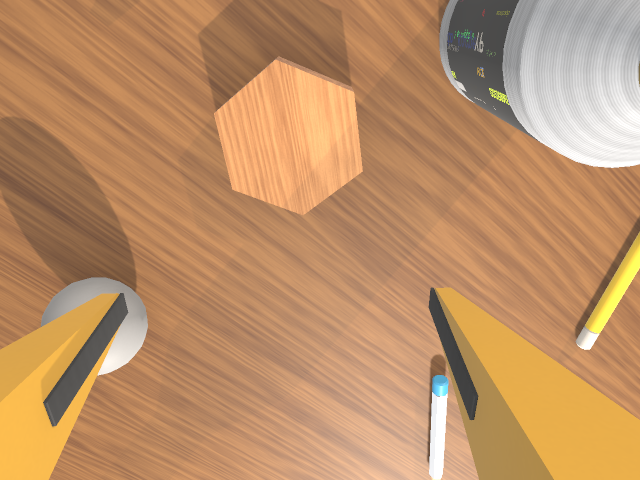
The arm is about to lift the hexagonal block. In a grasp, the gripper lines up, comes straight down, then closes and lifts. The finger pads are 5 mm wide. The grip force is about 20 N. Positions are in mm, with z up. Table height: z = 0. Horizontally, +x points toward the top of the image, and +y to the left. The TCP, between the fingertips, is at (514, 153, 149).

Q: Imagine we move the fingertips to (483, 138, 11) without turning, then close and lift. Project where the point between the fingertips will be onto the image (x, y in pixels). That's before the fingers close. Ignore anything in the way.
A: (333, 200)

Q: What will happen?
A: A finger hits the hexagonal block on the way in.
